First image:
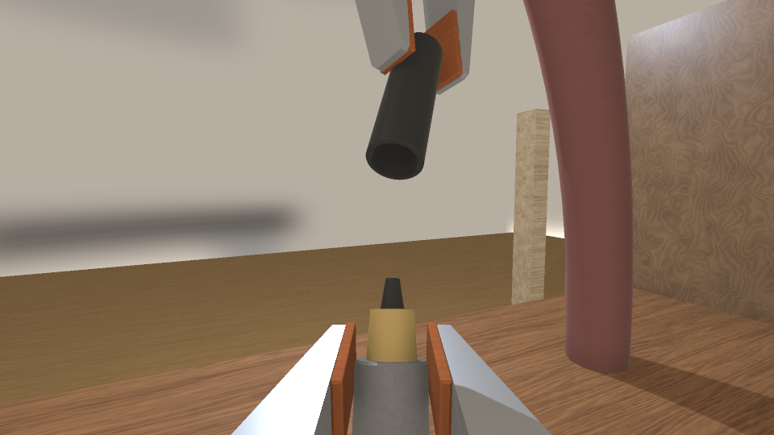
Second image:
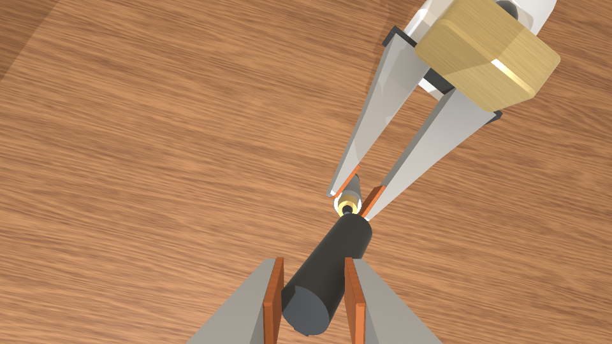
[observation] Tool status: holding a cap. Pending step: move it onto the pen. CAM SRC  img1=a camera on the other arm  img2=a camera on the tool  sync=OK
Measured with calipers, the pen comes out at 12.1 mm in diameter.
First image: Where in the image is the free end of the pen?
(392, 278)

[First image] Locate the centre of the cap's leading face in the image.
(394, 161)

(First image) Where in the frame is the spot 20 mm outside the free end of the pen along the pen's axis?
(393, 204)

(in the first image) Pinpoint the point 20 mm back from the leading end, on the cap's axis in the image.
(406, 111)

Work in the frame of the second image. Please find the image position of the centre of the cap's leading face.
(353, 230)

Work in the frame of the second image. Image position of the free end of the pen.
(347, 214)

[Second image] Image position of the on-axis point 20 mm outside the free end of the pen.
(346, 229)

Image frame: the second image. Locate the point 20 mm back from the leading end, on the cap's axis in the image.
(337, 255)

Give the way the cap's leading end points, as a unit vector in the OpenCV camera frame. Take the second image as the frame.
[0.43, -0.28, 0.86]

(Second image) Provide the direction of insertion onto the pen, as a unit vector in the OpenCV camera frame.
[0.14, -0.19, 0.97]

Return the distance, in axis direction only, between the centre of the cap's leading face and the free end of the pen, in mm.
30 mm

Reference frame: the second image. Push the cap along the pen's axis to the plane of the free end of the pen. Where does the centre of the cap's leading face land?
(353, 207)

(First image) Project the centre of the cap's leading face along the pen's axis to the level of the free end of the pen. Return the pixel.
(392, 275)

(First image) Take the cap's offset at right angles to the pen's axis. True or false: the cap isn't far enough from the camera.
True

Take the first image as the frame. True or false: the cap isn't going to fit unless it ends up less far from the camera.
False

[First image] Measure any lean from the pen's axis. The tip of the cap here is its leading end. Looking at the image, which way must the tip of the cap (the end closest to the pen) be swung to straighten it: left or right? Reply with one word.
right

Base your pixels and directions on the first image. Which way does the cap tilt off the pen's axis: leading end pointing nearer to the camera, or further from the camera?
Nearer

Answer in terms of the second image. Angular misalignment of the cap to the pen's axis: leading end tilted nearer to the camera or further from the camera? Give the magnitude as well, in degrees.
Nearer, 6 degrees

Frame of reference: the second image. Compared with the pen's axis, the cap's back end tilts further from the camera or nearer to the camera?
Further

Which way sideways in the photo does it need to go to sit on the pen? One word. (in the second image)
left
